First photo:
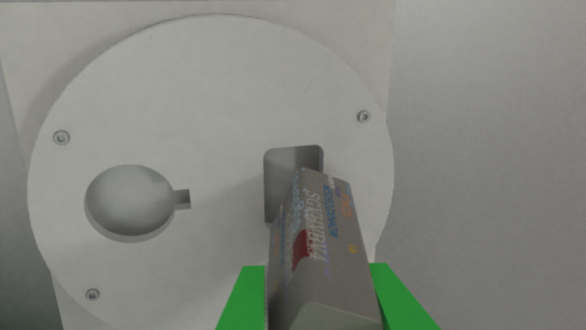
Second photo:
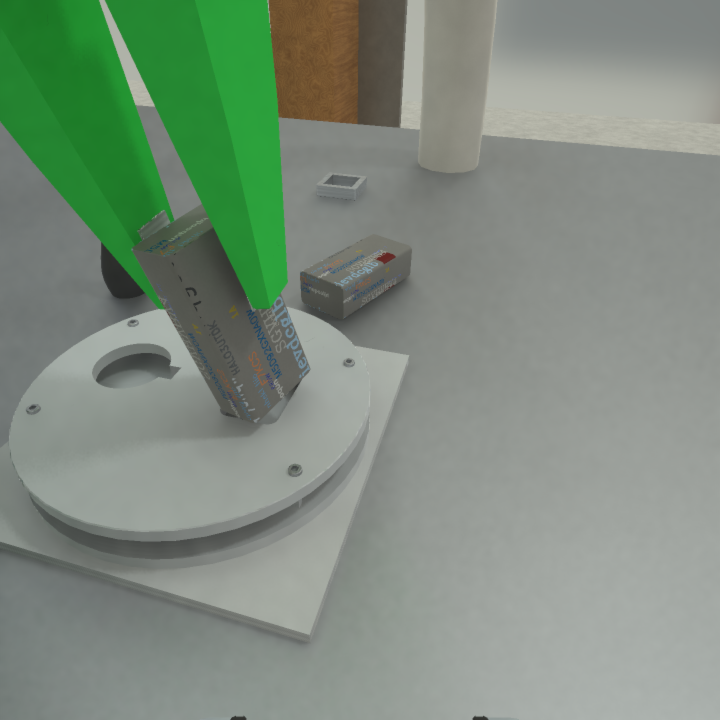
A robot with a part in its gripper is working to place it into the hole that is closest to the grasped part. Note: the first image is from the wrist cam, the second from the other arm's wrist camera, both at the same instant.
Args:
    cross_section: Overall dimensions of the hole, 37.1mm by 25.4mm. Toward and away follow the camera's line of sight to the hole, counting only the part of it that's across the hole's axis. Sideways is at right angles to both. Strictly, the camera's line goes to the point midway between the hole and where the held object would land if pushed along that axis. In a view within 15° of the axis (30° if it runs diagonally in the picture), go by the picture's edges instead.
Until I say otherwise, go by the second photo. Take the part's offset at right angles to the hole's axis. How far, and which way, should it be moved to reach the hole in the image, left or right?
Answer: 1 mm left
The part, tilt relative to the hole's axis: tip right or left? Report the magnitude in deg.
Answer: right, 15°
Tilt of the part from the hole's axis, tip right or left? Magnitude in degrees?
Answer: right, 15°
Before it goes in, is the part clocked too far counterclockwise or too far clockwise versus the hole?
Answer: clockwise
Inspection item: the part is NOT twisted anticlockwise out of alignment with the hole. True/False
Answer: True
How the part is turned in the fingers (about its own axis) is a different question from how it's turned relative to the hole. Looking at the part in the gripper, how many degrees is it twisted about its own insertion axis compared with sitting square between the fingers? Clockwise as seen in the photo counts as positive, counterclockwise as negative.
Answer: 21°
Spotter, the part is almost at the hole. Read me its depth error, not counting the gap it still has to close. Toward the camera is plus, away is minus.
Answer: +8 mm
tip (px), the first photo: x=309, y=208
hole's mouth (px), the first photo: x=293, y=188
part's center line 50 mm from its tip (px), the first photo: x=315, y=296
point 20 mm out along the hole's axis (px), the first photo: x=306, y=209
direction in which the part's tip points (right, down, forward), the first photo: [-0.01, -0.47, 0.88]
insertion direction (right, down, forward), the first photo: [-0.24, -0.37, 0.90]
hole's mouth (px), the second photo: x=264, y=391
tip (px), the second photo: x=266, y=388
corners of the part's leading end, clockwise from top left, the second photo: x=217, y=408, x=275, y=356, x=313, y=368, x=256, y=425
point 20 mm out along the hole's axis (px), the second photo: x=259, y=353
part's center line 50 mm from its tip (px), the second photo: x=217, y=285
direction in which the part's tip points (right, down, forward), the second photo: [0.24, 0.76, 0.60]
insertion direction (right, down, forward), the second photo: [-0.01, 0.80, 0.60]
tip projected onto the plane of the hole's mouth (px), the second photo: x=268, y=402
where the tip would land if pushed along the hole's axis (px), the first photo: x=304, y=200
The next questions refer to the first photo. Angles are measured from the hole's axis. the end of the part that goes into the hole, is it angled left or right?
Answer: right
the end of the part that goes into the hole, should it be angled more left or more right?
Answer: left
